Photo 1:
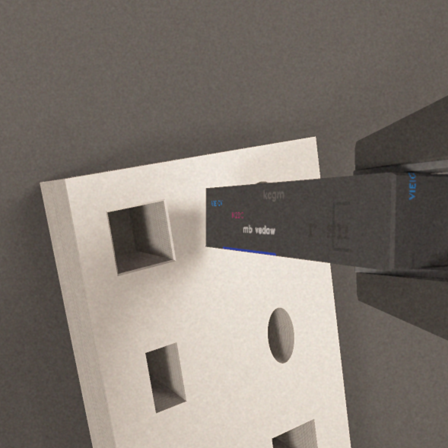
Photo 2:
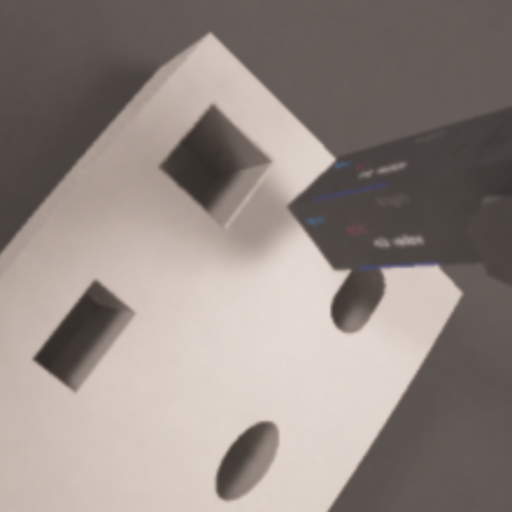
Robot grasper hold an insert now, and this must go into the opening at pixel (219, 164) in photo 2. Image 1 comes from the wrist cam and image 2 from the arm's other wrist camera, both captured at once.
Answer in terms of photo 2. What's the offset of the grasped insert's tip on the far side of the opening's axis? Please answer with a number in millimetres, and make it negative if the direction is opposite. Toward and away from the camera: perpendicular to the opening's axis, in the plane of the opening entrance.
+14.1

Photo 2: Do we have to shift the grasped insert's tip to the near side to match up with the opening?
yes

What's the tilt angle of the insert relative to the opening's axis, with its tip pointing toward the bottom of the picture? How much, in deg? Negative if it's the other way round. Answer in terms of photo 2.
+2

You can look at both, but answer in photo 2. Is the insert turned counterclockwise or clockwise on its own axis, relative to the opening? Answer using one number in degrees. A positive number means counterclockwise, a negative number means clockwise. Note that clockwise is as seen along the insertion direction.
-11

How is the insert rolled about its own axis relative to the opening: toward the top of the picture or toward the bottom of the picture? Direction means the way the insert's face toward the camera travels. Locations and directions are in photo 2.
up

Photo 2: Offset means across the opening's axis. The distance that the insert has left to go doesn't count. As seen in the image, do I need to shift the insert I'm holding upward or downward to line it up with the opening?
upward

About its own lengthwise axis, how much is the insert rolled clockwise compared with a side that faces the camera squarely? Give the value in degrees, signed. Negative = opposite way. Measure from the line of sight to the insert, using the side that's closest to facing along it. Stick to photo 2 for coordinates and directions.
-30
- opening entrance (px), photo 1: (142,236)
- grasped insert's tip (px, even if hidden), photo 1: (229,217)
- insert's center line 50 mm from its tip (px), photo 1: (374,220)
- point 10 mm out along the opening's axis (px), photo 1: (157,239)
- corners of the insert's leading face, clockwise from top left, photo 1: (206,189), (252,190), (252,243), (206,244)
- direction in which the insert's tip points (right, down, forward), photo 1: [-0.41, -0.05, 0.91]
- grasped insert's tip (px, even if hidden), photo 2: (335,213)
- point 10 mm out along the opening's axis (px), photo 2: (241,157)
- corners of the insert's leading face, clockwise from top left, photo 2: (288,207), (337,160), (378,219), (332,267)
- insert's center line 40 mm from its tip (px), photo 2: (482,187)
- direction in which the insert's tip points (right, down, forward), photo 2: [-0.44, 0.10, 0.89]
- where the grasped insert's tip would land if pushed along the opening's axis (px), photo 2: (291,218)
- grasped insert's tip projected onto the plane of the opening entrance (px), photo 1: (199,215)

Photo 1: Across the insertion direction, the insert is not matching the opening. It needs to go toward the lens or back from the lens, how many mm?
Toward the lens, 18.0 mm.

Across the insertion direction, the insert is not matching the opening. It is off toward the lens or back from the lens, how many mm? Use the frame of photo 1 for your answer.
Back from the lens, 18.0 mm.

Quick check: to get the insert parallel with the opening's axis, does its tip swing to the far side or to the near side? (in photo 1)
near side

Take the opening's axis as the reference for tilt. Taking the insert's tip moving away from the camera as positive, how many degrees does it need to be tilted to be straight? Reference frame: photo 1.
-2°
